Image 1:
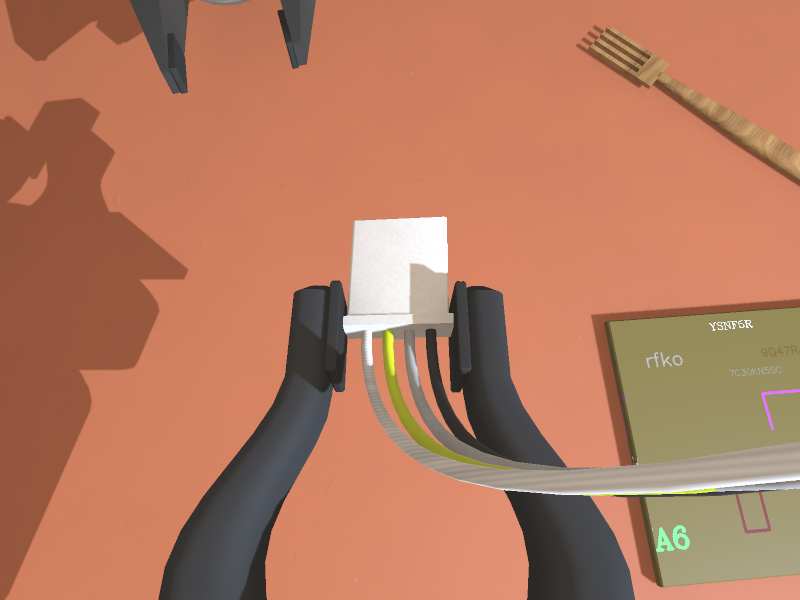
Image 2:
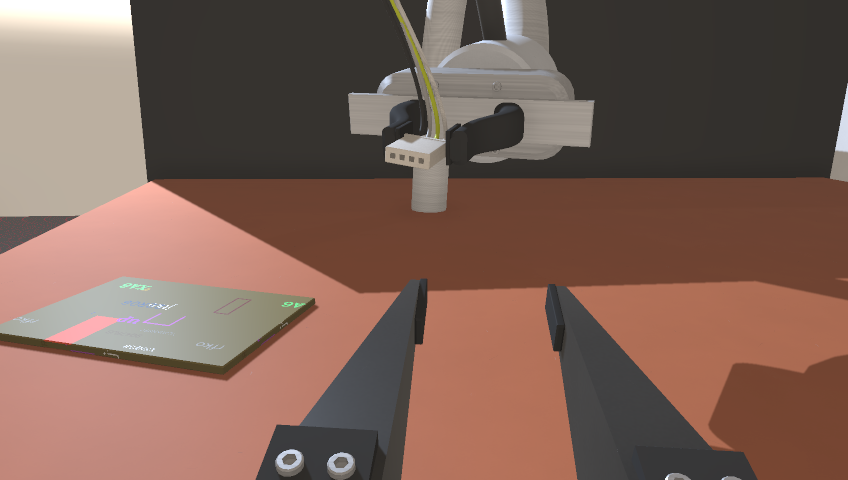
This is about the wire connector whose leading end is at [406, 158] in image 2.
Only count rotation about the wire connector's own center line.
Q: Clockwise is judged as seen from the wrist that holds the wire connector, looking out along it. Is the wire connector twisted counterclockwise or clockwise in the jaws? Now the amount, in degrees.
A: 6° counterclockwise
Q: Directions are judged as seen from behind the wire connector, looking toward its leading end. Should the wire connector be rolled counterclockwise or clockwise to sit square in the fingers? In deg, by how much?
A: 6° clockwise
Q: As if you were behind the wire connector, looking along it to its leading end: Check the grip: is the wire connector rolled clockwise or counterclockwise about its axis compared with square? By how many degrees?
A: 6° counterclockwise
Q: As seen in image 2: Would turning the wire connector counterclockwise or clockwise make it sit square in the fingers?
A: counterclockwise
